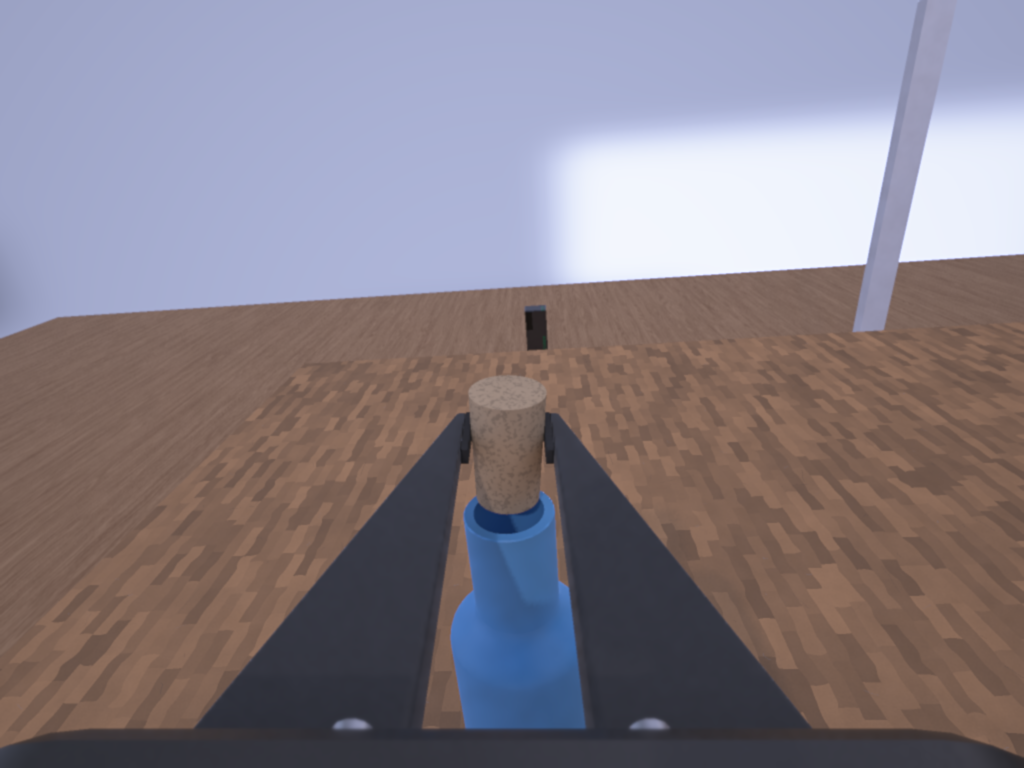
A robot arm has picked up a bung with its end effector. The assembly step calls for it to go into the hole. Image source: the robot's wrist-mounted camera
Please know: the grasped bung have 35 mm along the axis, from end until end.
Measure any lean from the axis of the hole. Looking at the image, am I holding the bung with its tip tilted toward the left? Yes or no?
Yes
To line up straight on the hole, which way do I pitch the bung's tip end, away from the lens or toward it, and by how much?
Toward the lens, 2°
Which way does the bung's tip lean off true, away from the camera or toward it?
Away
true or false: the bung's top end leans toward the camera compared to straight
true
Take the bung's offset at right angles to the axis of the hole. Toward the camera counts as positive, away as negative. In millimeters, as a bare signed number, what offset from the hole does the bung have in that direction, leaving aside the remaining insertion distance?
-4.2
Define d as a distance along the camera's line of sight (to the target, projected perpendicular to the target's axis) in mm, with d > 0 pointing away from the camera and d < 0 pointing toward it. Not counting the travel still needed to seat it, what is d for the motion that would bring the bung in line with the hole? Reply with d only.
-4.2
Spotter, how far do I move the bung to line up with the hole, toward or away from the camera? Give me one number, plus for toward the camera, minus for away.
+4.2 mm
